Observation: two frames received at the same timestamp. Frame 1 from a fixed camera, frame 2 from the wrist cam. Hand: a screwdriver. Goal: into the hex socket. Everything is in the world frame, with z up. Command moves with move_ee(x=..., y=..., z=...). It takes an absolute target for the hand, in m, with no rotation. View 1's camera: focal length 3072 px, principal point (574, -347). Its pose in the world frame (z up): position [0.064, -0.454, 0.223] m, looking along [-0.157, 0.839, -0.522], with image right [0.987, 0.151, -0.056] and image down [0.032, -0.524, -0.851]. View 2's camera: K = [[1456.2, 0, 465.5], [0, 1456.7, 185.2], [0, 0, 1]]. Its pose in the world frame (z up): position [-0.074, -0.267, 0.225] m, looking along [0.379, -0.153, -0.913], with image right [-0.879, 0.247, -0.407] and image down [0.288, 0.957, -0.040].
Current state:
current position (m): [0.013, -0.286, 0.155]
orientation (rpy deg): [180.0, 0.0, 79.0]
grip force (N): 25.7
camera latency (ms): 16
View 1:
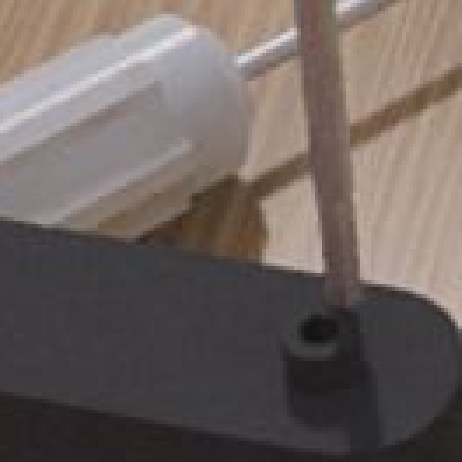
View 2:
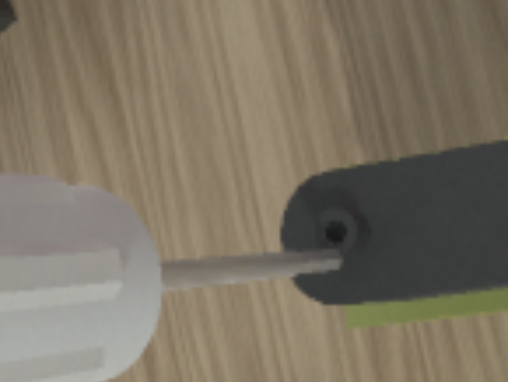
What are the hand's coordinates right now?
[0.013, -0.286, 0.155]

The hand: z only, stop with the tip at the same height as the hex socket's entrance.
move_ee(x=0.013, y=-0.286, z=0.155)

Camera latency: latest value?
16 ms
